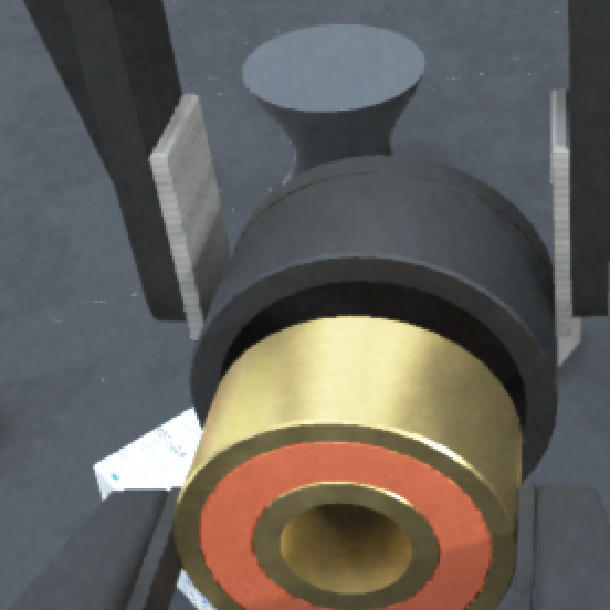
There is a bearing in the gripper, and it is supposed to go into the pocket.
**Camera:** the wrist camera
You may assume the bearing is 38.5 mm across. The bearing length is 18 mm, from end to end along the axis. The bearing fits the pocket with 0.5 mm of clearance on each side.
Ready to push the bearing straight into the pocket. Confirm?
Yes. It's lined up and straight, so guide it straight in.
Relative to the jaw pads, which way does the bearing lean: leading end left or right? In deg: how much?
0°
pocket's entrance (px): x=373, y=405
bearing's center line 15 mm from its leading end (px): x=349, y=532
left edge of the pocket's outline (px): x=220, y=378
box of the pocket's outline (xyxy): [219, 282, 526, 512]
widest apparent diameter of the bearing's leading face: 312 px
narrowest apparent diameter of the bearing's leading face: 227 px
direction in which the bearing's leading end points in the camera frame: [0.01, -0.53, 0.85]
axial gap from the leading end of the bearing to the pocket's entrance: 6.4 mm
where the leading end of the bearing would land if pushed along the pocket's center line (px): x=373, y=405
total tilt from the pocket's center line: 0°
